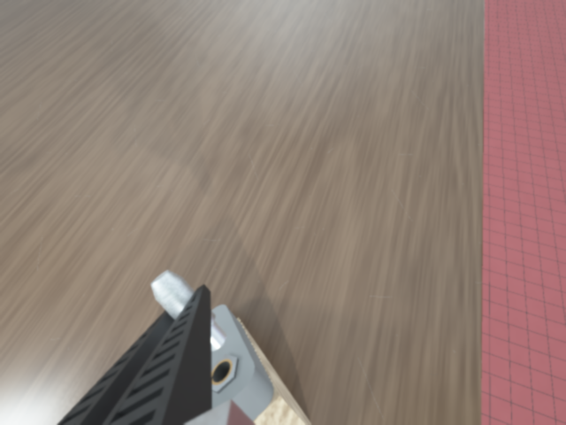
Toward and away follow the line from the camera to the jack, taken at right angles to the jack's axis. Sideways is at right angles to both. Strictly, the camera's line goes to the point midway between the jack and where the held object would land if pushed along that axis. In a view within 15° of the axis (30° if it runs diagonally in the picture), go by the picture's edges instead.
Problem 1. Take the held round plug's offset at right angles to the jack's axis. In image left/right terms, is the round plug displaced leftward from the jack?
No
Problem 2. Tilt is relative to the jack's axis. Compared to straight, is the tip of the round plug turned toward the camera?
Yes
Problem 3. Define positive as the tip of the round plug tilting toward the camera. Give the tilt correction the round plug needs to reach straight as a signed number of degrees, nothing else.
-9.8
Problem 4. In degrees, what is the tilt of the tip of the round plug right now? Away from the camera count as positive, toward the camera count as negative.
-9.8°
